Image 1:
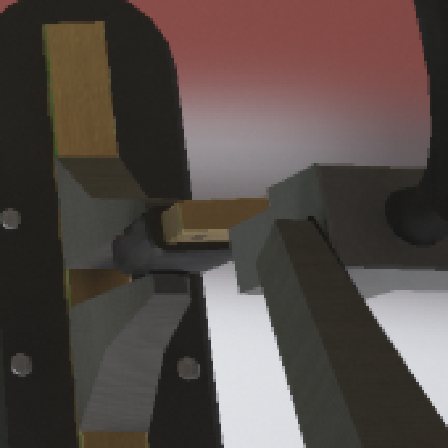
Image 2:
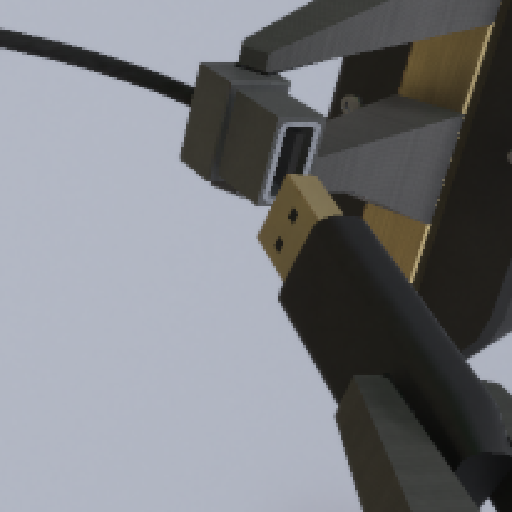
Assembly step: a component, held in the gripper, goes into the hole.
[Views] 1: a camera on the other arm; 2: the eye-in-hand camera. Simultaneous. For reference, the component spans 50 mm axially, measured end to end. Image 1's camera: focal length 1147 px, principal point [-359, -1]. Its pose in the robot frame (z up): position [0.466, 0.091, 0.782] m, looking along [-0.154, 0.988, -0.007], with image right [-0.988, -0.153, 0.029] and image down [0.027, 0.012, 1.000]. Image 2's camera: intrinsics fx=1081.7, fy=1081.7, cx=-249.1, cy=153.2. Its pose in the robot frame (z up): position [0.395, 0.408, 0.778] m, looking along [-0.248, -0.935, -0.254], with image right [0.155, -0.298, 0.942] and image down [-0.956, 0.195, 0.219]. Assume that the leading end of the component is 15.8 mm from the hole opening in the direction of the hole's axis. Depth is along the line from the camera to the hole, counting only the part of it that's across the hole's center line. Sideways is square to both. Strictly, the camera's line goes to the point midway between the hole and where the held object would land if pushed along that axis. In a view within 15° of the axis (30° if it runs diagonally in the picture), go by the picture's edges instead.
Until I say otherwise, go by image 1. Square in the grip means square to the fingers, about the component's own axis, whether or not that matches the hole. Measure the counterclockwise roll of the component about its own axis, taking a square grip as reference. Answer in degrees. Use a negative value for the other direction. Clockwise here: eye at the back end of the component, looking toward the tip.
-3
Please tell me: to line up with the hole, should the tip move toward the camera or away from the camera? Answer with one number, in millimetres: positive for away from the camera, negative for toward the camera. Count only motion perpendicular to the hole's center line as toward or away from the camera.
-5
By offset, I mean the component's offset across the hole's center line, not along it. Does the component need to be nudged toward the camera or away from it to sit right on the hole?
Toward it
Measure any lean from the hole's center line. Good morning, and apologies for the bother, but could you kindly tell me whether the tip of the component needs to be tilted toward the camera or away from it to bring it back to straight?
Away
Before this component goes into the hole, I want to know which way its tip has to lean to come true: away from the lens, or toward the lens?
Away from the lens
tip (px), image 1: [225, 214]
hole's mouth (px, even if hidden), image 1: [296, 263]
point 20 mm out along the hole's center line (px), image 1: [221, 292]
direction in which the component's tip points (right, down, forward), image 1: [-0.22, -0.32, -0.92]
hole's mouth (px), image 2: [291, 162]
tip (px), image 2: [285, 206]
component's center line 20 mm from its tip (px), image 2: [345, 301]
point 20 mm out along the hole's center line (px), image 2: [368, 217]
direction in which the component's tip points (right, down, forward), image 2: [0.01, -0.58, 0.82]
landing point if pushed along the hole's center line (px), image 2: [231, 164]
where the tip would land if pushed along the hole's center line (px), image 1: [282, 184]
